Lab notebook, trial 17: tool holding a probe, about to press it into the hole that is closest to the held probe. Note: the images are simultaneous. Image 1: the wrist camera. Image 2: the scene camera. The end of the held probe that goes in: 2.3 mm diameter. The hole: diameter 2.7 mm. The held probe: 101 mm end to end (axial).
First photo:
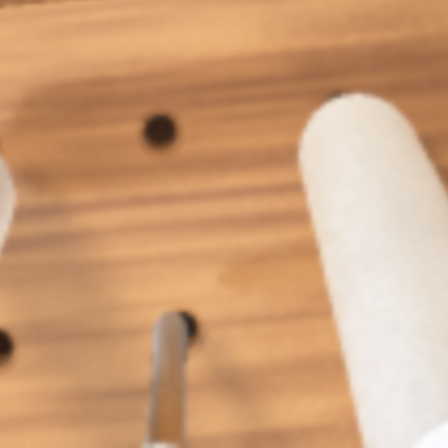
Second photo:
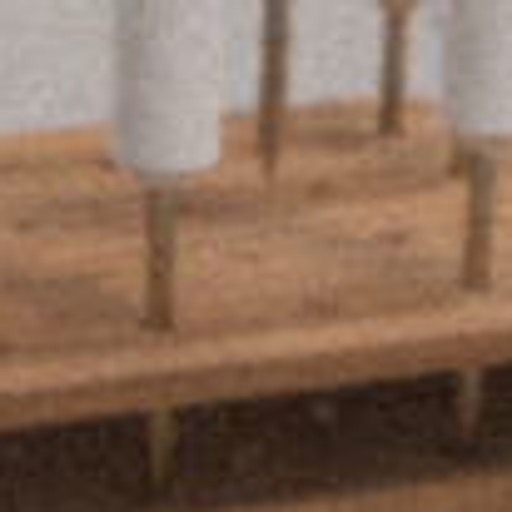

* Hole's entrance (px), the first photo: (182, 332)
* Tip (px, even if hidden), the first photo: (171, 315)
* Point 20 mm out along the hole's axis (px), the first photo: (179, 435)
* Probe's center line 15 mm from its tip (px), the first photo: (168, 380)
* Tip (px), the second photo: (268, 182)
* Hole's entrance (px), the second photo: (244, 253)
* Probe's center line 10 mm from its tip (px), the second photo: (274, 61)
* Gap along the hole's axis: 6.9 mm
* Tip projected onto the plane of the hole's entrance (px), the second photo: (265, 264)
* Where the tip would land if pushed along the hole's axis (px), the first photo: (172, 286)
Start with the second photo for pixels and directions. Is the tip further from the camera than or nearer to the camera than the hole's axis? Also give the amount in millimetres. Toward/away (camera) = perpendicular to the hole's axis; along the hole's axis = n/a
Nearer, 2.8 mm
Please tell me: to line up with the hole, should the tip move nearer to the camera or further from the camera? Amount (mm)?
Further, 2.8 mm
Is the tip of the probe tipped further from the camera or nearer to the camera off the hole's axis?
Further
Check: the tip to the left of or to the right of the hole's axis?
Right
